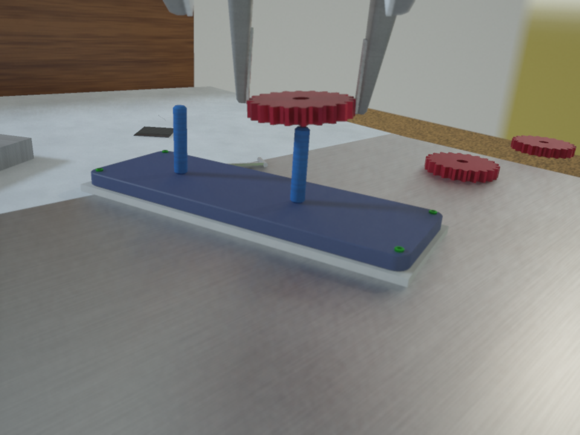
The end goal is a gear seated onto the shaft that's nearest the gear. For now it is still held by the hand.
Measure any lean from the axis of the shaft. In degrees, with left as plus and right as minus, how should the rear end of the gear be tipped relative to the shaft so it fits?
-4°

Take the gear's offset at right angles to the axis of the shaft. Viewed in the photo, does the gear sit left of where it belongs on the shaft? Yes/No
Yes

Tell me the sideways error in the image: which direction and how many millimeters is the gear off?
Left, 1.1 mm
